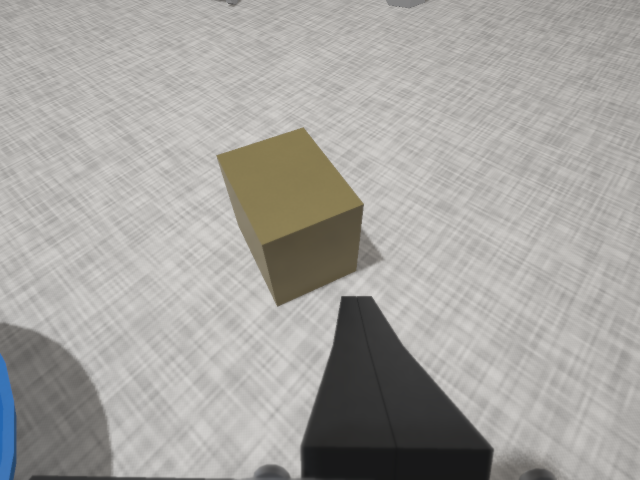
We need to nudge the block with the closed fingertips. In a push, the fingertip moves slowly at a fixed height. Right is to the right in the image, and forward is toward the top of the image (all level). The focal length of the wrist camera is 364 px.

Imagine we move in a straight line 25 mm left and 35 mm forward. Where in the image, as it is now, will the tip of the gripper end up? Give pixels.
(290, 234)

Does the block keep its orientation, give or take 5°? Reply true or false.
false

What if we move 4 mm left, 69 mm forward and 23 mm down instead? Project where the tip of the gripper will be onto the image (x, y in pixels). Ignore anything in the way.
(337, 208)

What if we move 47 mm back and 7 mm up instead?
(368, 463)

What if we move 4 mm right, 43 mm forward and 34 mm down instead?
(355, 261)

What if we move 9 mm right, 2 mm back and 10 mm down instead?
(378, 328)

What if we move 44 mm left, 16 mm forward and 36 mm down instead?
(252, 314)

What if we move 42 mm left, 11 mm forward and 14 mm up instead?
(233, 262)

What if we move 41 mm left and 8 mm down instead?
(245, 321)
